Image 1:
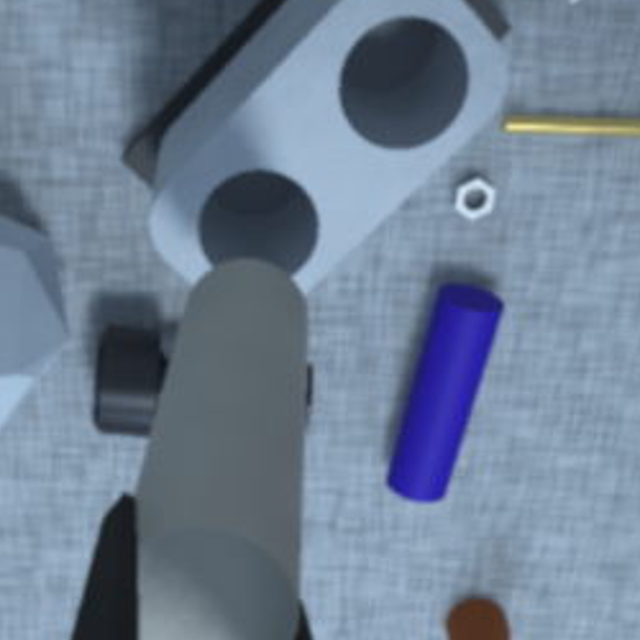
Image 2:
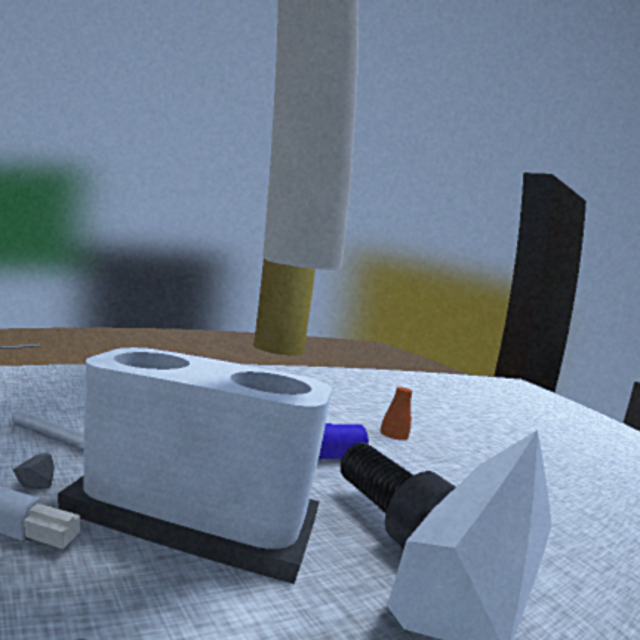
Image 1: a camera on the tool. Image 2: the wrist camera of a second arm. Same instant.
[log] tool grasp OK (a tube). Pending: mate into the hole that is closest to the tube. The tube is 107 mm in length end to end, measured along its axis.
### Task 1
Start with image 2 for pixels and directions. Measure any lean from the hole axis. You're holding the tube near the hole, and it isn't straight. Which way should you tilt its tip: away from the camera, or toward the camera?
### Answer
toward
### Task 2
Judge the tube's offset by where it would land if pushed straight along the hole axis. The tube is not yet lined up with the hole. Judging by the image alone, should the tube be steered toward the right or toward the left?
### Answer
Toward the left
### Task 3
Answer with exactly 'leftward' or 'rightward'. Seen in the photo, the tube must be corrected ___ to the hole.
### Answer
leftward
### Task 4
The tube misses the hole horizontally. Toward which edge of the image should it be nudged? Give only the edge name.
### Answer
left
